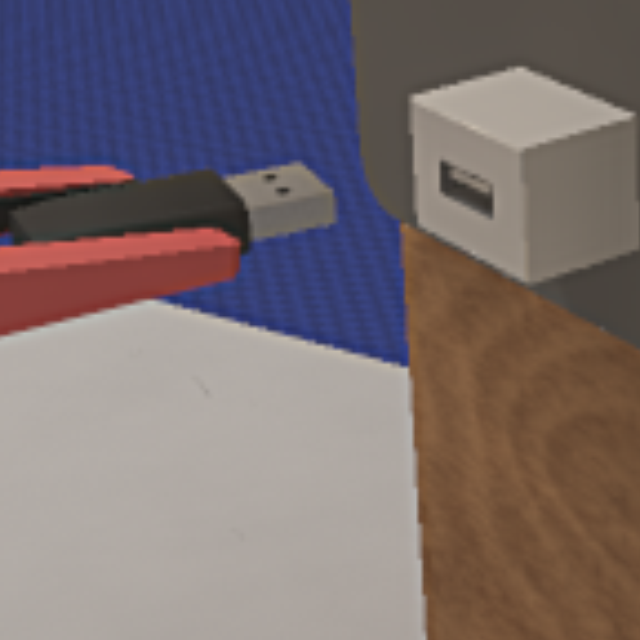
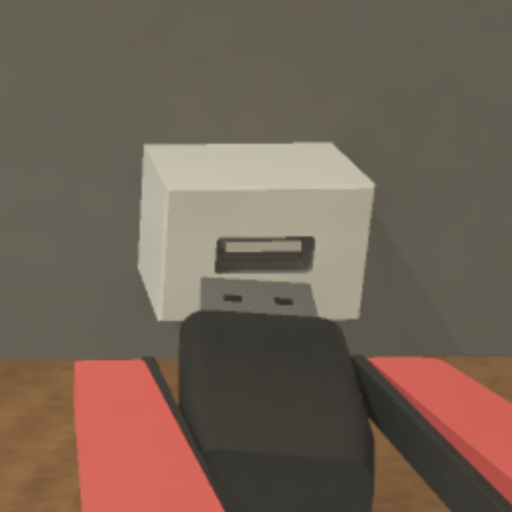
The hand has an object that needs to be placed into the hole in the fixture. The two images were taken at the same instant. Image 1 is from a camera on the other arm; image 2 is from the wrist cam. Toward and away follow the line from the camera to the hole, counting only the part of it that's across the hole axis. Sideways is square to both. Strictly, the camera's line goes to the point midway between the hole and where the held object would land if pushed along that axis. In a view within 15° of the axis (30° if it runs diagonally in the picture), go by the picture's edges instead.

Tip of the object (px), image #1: [319, 192]
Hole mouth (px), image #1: [466, 189]
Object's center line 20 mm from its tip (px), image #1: [170, 222]
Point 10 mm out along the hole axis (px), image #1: [402, 208]
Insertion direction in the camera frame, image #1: [0.82, -0.25, 0.52]
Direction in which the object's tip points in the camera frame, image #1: [0.91, -0.19, 0.37]
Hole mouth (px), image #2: [264, 255]
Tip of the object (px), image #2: [253, 297]
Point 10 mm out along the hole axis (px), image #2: [285, 287]
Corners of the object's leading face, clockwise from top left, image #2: [200, 275], [310, 282], [307, 319], [197, 312]
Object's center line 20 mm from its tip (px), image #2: [264, 381]
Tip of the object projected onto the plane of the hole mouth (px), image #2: [218, 236]
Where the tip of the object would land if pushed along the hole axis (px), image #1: [439, 158]

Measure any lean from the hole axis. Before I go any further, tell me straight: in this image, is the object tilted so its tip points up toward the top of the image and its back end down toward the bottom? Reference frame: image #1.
No

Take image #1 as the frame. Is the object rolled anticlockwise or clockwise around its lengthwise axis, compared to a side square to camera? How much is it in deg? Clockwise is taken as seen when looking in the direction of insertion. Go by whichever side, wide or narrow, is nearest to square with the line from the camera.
22° clockwise

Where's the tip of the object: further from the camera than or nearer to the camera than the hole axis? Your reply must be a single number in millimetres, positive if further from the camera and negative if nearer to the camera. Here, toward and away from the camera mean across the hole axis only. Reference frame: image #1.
4

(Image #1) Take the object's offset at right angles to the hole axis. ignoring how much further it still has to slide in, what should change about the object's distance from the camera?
make it closer

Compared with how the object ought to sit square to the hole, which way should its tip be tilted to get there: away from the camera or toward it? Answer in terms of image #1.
Away from the camera

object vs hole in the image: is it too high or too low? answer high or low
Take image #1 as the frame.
high

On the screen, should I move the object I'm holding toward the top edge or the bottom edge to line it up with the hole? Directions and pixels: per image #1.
bottom
